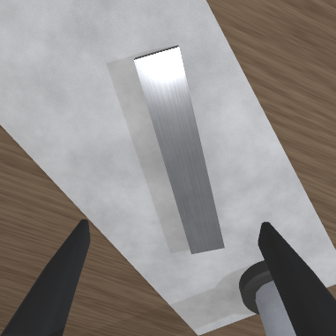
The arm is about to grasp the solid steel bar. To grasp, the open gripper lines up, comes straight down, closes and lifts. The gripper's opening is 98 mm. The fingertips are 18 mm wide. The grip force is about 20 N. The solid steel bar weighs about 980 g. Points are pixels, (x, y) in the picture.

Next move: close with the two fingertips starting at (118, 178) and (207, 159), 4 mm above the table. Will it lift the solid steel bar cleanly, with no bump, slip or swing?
Yes
